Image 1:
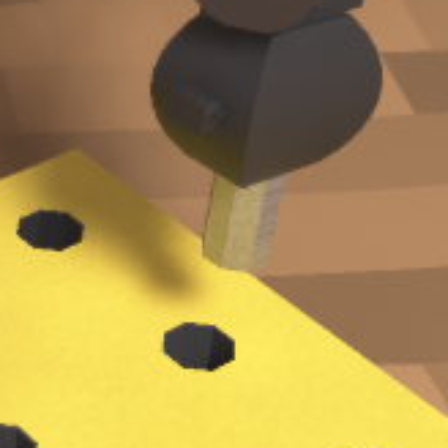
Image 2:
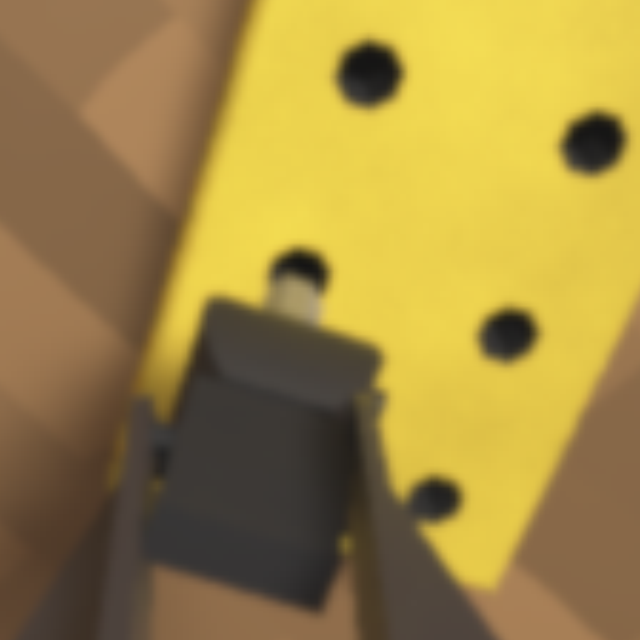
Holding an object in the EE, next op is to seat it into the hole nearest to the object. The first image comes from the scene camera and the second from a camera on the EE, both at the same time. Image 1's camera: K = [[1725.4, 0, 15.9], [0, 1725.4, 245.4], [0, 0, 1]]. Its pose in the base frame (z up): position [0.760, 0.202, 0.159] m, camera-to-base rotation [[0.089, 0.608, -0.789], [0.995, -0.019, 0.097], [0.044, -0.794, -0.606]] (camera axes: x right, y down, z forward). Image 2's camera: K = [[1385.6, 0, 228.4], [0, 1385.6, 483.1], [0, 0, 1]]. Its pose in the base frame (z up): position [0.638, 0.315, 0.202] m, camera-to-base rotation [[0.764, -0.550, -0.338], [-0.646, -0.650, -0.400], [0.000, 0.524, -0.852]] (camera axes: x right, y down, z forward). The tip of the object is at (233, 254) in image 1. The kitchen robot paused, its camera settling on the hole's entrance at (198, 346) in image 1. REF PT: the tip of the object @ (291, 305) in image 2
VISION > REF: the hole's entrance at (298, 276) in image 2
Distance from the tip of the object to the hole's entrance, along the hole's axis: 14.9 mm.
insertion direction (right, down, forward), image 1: [-0.04, 0.79, 0.61]
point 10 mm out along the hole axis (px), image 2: (302, 305)
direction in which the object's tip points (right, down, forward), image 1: [-0.10, 0.85, 0.51]
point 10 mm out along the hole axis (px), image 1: (207, 285)
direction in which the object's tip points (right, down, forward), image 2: [0.12, -0.53, 0.84]

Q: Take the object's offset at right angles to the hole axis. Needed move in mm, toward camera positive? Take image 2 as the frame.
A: -2.3 mm

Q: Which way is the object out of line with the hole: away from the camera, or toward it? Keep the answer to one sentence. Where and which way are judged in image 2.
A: It is out of line toward the camera.
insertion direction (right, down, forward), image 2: [0.00, -0.52, 0.85]

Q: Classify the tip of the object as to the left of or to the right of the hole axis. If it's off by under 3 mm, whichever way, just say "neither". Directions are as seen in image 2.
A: neither
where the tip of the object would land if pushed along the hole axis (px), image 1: (220, 345)
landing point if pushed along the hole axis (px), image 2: (287, 262)
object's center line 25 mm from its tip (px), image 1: (269, 71)
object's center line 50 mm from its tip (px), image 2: (250, 507)

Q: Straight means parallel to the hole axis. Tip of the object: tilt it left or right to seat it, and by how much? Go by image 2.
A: Left by 7°

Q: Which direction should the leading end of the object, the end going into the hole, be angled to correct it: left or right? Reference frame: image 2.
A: left

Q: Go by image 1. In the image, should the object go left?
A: Yes

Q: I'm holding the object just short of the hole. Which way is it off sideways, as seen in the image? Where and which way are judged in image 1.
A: Right.
